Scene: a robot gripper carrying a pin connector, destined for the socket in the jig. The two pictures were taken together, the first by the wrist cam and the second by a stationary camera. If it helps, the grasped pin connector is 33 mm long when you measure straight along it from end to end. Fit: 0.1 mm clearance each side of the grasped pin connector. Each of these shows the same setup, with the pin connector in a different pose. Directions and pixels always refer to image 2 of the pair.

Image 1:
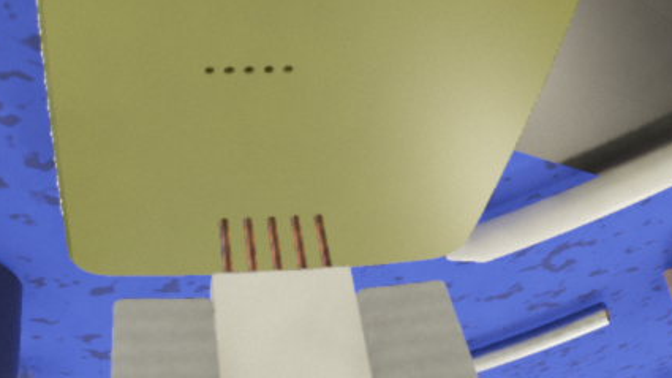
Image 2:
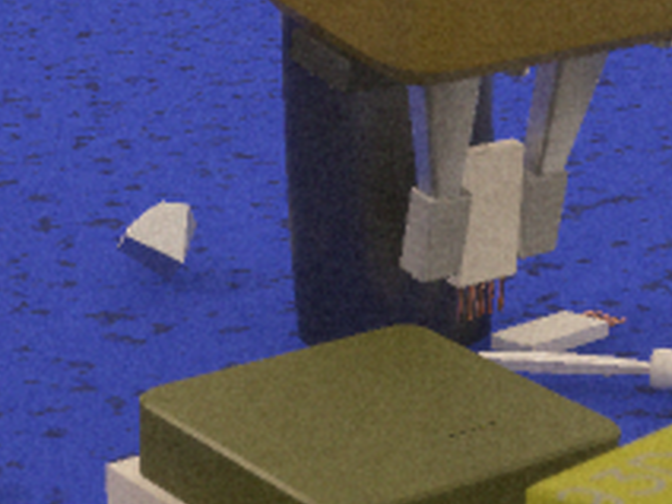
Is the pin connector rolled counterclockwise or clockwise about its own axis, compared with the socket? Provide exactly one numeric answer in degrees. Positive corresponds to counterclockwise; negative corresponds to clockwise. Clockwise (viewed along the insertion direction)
0

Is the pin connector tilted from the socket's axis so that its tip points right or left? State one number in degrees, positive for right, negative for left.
0

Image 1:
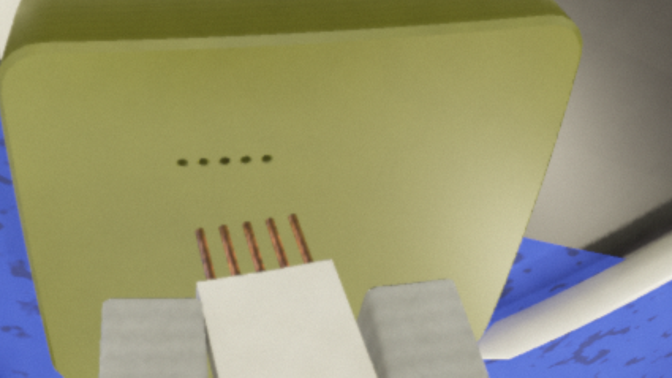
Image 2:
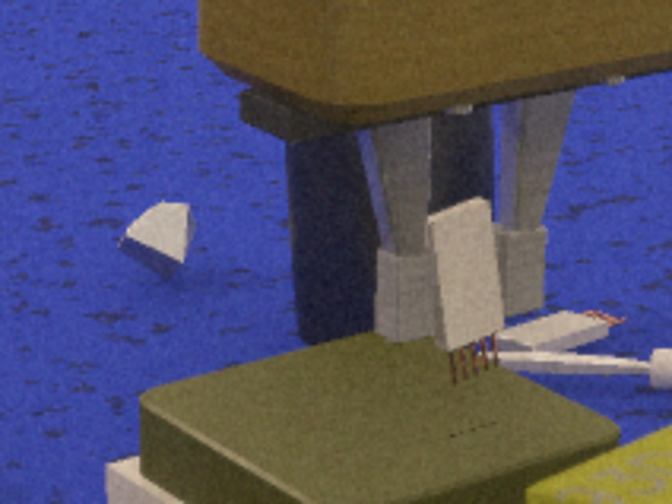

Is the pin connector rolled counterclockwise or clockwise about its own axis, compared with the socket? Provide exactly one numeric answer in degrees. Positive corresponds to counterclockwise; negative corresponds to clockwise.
-1

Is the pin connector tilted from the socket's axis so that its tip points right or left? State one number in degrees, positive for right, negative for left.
10

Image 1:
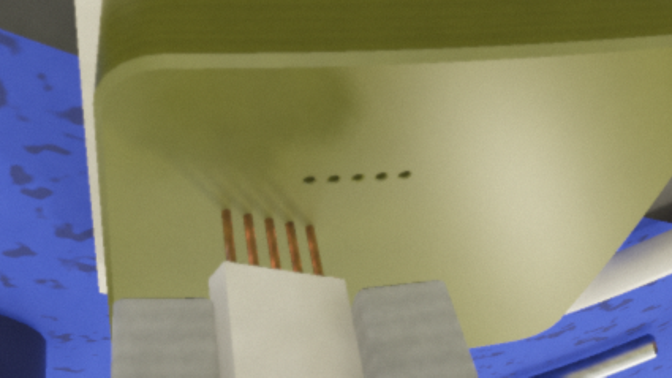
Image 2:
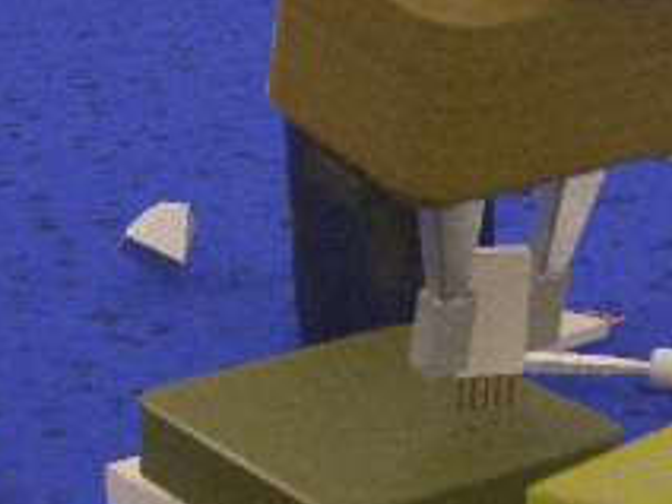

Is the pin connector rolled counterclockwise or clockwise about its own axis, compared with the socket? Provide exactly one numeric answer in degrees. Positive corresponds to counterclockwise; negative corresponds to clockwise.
-21

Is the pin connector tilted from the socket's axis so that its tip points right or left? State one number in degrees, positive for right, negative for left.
-1

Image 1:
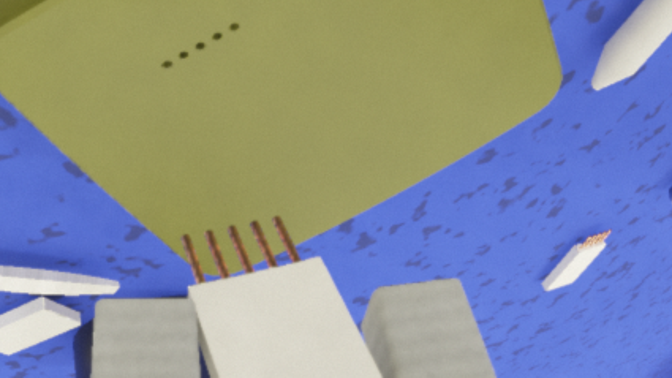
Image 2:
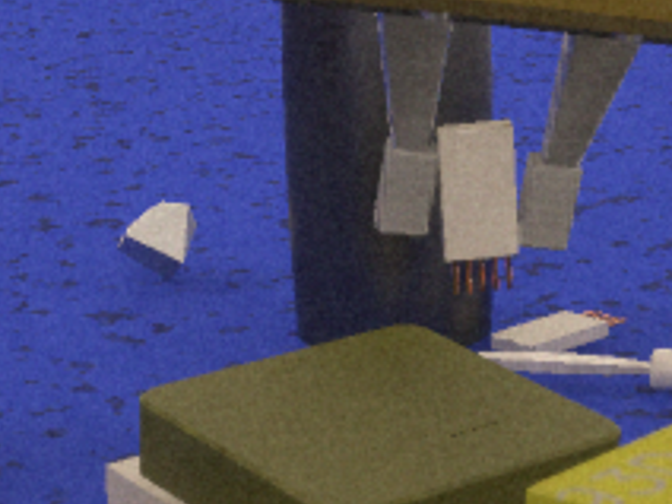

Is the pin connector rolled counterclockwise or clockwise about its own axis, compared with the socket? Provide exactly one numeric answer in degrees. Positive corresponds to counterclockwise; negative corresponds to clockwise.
-32

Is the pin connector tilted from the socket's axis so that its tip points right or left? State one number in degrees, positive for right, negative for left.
6

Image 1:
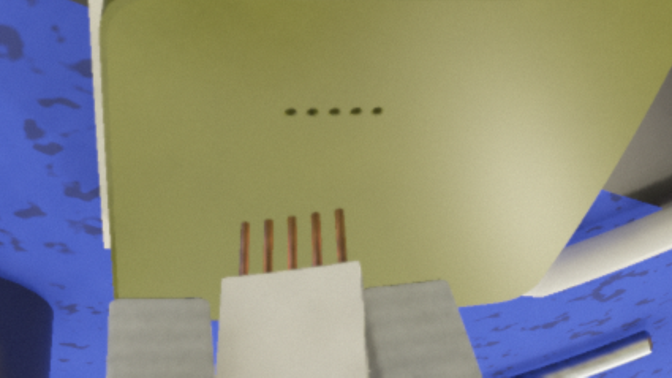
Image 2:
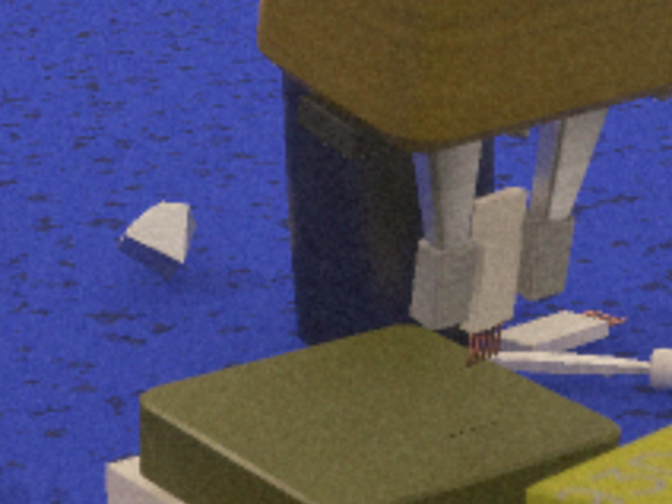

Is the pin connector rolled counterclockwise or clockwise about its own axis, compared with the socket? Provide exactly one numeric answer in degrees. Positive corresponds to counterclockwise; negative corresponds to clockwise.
19

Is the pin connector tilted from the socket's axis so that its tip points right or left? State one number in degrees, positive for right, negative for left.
-3

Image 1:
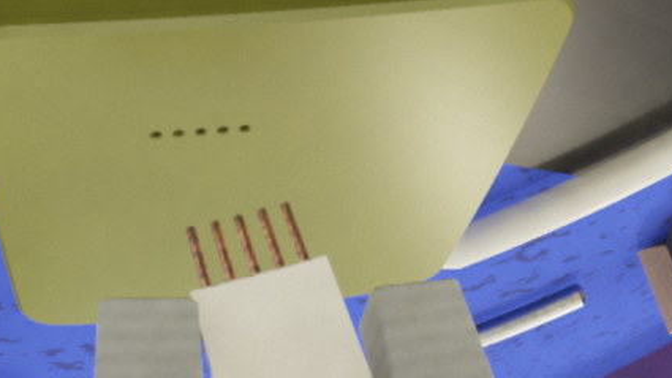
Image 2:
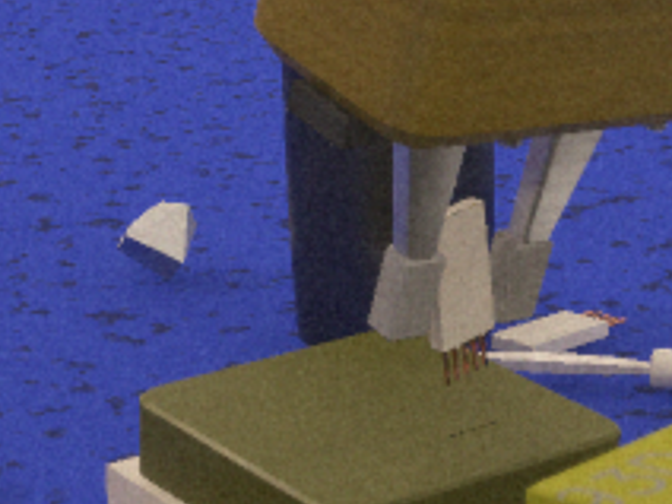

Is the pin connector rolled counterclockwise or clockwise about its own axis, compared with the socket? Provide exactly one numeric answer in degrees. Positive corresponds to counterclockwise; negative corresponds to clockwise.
6

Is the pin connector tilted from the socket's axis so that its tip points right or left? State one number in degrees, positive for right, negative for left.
8
